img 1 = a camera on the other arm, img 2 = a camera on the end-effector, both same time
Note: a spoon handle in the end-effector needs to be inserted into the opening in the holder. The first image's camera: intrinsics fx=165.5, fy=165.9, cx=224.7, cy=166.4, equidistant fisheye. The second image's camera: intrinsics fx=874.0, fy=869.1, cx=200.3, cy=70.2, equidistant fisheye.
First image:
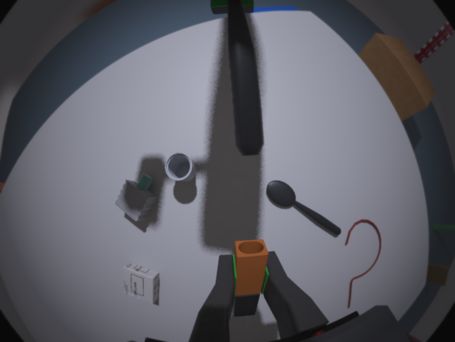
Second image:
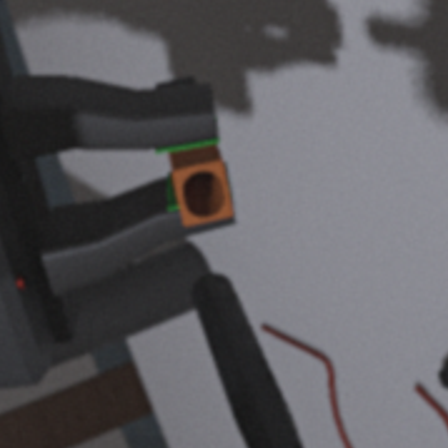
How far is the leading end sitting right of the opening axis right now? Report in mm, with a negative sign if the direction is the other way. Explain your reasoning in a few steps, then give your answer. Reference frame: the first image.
Leading end at (250, 154), opening at (251, 247)
Gap along the axis ≈ 48.1 mm
Pushed straight in, it lands at (246, 252)
Its miss has a component of 4.6 px left
Scale that way ≈ 1.96 px/mm
Offset = 4.6 / 1.96 = 2.3 mm
Final answer: -2.3

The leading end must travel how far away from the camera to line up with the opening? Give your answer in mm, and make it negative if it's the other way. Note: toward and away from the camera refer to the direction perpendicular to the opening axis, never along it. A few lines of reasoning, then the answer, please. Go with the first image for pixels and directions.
The first image: leading end at (250, 154), opening at (251, 247)
The second image: leading end at (211, 288), opening at (203, 194)
Let g be the gap along the axis, d the offset away from the first image's camera, and s the offset to the right in the first image
s ≈ -2.3 mm
In the first image it looks 34.0 mm out along the axis: 0.76 g + 0.65 d + 0.01 s = 34.0
In the second image it looks -3.4 mm across the axis (right is positive): 0.97 d - 0.25 s = -3.4
Solving: g = 48.3 mm, d = -4.1 mm
Final answer: 4.1

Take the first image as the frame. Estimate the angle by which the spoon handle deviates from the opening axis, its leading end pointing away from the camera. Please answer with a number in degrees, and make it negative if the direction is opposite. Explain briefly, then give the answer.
If it were straight, the spoon handle would be seen about 81° from end-on
It's seen about 85° from end-on
Its rear end leans 85 - 81 = 4° away from the camera, so its leading end points toward the camera
Final answer: -4

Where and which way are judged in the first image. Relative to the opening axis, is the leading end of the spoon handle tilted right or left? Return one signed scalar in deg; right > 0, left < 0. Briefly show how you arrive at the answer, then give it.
Leading end at (250, 154)
50 mm back along its center line: (239, 40)
If it were straight, that would be at (247, 36)
The difference has a component of 8.2 px left
At about 2.38 px/mm, that's 8.2 / 2.38 = 3.4 mm
Its rear end leans asin(3.4 / 50) = 4° that way, so its leading end points right
Final answer: 4

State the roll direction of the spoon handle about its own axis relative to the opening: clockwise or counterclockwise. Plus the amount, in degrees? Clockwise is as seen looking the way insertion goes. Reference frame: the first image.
Counterclockwise, 11°

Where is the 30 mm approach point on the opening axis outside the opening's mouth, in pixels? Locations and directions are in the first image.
(254, 194)

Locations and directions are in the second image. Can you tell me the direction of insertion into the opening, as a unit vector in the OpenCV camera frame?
[-0.11, -0.30, 0.95]

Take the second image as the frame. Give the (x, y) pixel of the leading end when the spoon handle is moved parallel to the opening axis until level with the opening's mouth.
(187, 186)
